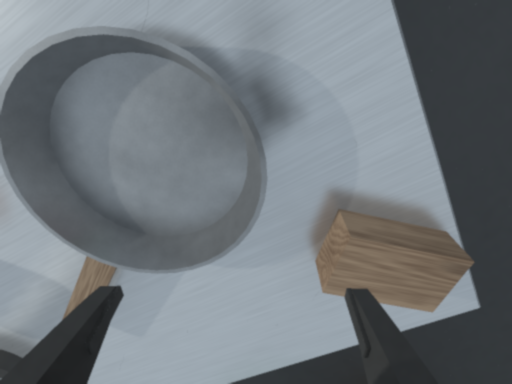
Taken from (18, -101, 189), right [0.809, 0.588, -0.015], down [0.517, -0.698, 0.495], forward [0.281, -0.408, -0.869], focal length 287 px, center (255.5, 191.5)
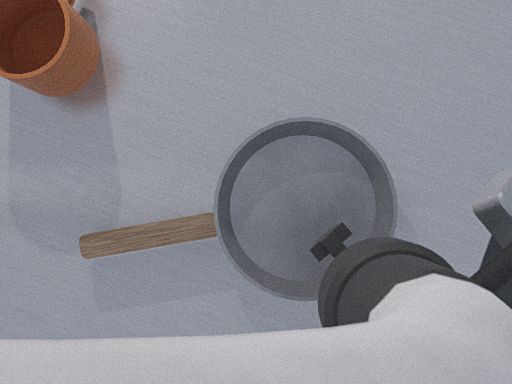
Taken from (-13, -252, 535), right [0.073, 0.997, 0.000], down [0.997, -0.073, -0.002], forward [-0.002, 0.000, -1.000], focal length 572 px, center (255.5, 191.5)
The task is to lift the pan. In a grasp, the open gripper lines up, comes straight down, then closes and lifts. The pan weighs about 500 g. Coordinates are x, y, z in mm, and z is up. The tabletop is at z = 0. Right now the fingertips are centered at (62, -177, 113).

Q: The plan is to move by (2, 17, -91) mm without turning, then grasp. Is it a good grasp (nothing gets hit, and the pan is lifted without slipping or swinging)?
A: No
